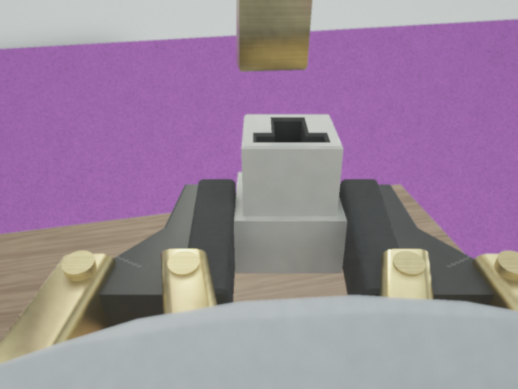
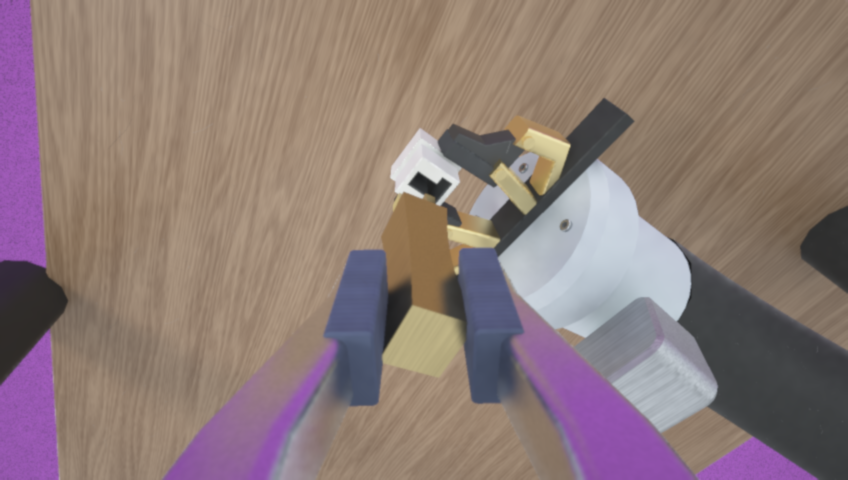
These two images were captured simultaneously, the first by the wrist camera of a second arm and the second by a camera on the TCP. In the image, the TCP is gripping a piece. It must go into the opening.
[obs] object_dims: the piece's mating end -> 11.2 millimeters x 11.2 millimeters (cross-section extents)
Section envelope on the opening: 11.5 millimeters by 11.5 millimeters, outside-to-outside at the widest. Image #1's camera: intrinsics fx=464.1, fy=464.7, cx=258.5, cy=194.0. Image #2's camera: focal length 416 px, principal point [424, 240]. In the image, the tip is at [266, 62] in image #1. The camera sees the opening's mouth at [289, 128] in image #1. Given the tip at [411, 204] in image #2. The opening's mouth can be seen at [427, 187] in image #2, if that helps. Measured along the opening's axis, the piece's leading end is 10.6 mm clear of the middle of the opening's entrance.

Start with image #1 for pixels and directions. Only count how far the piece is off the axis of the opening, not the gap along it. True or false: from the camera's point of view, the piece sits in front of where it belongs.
False

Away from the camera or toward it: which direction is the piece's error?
Away from the camera.

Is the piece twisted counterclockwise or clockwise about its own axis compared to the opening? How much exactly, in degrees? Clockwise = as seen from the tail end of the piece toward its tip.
11° counterclockwise

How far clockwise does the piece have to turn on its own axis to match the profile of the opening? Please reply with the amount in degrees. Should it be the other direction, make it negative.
+11

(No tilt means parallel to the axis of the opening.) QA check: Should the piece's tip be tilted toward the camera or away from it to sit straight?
The tip should be tilted 2° toward the camera.

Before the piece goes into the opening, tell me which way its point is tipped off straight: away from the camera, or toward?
Away
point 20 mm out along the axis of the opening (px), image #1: [293, 5]
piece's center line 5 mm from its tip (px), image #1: [267, 31]
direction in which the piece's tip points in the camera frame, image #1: [-0.02, 0.86, 0.51]
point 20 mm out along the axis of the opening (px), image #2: [429, 215]
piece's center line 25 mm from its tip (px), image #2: [416, 246]
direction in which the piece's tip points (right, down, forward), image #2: [-0.08, -0.54, 0.84]
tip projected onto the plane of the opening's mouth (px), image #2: [411, 190]
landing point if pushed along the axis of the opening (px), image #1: [266, 121]

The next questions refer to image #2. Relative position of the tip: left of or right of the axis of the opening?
left

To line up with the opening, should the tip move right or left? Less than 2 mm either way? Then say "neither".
right
